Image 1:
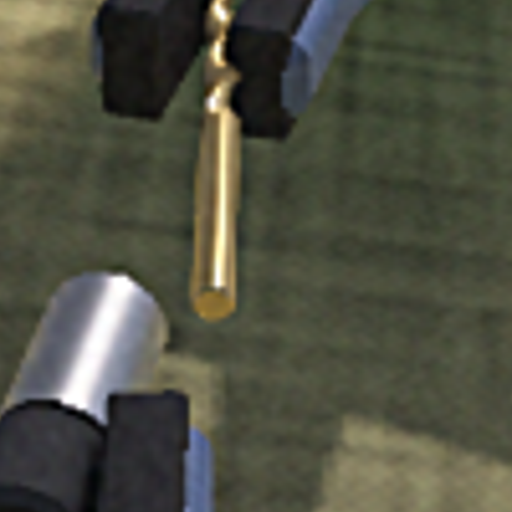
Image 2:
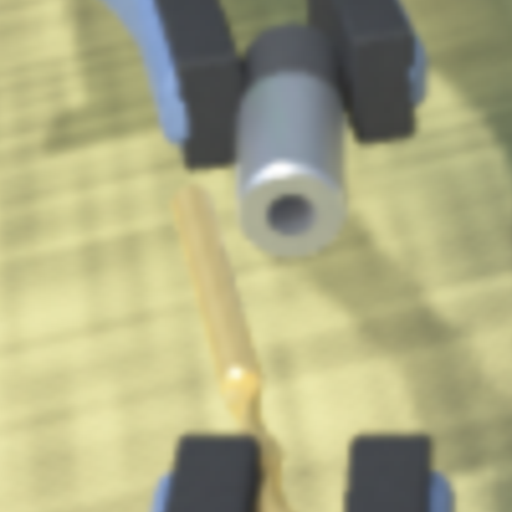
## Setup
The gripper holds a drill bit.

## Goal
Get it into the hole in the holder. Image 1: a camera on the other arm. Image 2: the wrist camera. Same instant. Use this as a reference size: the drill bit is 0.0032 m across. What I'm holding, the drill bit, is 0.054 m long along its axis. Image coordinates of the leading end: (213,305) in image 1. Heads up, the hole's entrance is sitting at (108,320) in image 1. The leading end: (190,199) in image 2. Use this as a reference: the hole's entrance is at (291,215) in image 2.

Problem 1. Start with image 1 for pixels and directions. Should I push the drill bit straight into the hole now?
Not yet. Swing the drill bit's back end 10° right and 4° closer to the camera, pivoting on its leading end. Move the drill bit 7 mm left and 4 mm farther from the camera. Then slide it straight in.
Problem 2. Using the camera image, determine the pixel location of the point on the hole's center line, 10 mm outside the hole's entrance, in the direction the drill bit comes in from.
(140,241)
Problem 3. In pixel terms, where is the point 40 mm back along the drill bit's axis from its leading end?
(223,26)
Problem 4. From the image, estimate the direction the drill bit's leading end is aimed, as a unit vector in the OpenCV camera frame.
[0.01, 0.50, -0.87]
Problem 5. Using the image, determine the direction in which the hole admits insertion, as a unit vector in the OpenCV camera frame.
[-0.18, 0.49, -0.85]
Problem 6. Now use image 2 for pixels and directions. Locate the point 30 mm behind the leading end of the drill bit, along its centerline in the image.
(257,438)
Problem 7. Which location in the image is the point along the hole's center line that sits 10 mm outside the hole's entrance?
(290,289)
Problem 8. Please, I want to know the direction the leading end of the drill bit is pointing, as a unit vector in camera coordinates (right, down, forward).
[-0.27, -0.47, 0.84]
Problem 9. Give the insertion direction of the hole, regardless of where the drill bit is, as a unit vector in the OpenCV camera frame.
[-0.08, -0.49, 0.87]
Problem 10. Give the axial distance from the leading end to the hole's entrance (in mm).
0 mm
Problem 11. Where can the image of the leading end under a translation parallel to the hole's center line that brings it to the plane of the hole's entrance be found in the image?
(191,197)
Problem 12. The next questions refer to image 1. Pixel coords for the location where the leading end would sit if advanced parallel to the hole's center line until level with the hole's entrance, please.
(211,308)
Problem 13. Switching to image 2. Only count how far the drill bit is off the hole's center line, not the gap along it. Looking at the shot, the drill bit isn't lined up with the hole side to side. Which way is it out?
Left
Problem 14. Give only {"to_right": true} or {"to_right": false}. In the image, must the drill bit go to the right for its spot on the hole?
{"to_right": true}
